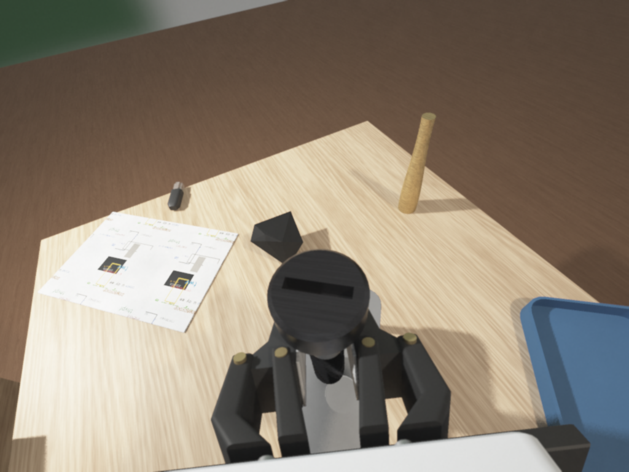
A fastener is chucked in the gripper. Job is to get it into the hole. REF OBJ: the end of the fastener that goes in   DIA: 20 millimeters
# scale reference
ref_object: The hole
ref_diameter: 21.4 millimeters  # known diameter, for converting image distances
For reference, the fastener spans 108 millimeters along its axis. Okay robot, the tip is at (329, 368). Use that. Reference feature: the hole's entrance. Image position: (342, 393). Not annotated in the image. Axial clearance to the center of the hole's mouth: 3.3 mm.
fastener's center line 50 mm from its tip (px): (325, 342)
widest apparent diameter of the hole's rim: 38 px
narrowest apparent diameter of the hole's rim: 34 px
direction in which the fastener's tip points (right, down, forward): [0.08, 0.63, 0.78]
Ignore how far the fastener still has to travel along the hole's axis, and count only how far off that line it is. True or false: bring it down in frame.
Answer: True
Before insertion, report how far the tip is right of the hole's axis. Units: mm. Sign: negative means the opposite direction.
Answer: -7.4
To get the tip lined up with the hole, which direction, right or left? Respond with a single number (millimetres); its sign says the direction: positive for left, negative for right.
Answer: -7.4
